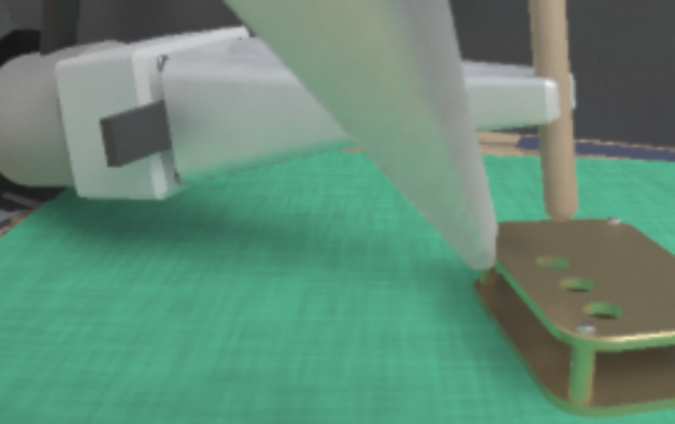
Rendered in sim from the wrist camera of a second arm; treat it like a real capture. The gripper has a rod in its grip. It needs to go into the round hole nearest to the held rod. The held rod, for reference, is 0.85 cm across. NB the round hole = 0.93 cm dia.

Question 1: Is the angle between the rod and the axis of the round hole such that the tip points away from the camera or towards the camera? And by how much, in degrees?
Away, 1°
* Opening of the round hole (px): [553, 261]
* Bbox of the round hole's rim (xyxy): [535, 255, 572, 268]
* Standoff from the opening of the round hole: 11 mm
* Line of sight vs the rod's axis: 72°

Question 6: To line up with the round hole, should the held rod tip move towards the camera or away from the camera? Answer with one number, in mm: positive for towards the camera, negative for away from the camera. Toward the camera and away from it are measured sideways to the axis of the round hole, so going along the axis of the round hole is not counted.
0
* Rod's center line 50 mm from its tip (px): [548, 21]

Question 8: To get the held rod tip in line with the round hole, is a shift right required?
No
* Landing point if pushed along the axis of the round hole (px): [558, 261]

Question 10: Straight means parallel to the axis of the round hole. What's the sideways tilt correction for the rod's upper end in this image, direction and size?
Right, 8°

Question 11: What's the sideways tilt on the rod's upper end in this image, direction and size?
Left, 8°
